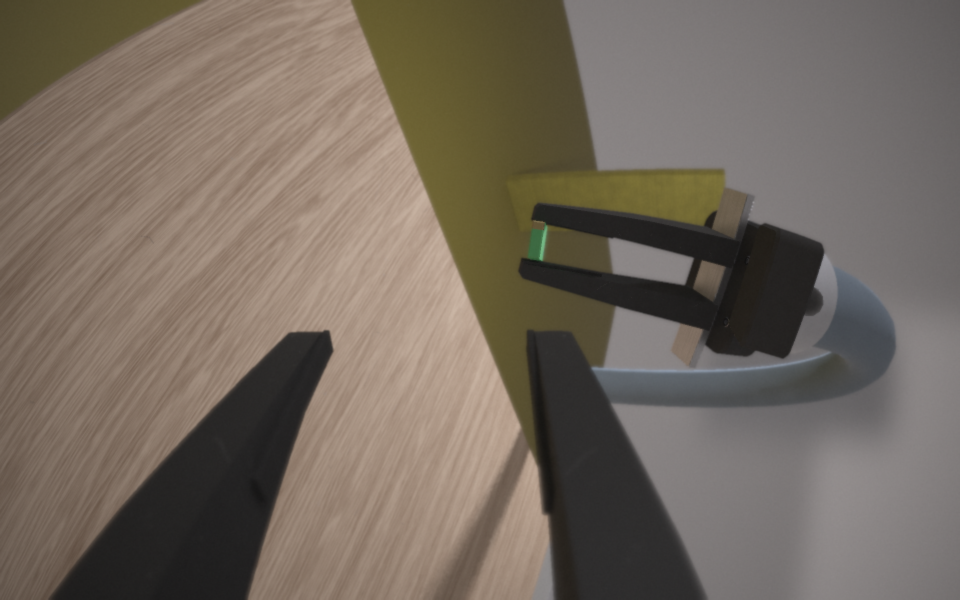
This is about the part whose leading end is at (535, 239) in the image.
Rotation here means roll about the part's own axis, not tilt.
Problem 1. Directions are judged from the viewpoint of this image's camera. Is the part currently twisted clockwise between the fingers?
No

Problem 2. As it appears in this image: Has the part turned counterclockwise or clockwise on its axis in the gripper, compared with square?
Counterclockwise
